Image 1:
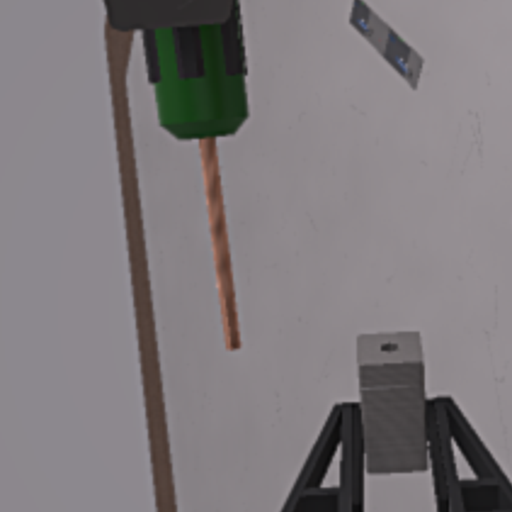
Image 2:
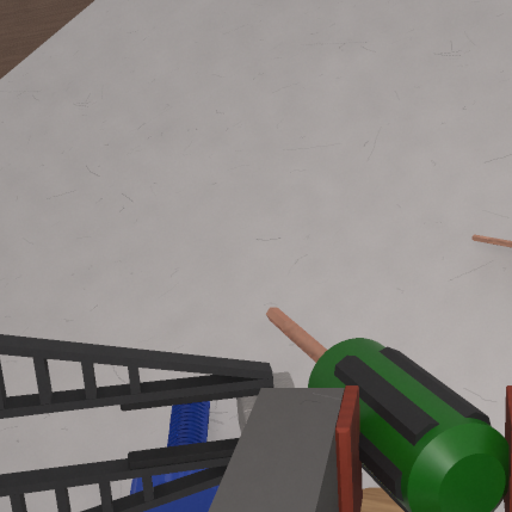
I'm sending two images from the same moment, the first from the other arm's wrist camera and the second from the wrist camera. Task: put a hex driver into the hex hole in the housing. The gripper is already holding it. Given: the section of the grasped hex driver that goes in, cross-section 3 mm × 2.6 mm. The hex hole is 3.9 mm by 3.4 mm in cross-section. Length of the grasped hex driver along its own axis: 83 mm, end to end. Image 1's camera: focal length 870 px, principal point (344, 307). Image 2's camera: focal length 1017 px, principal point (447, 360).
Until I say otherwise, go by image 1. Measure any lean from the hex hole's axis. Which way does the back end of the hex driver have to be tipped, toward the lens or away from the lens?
Toward the lens

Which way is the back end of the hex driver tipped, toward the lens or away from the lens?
Away from the lens

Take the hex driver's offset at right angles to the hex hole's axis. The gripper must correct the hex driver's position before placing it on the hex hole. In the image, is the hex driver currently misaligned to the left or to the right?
To the left

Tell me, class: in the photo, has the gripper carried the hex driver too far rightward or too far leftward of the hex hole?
It has carried it too far leftward.

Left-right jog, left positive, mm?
-29.0 mm

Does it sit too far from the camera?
Yes.

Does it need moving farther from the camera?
No.
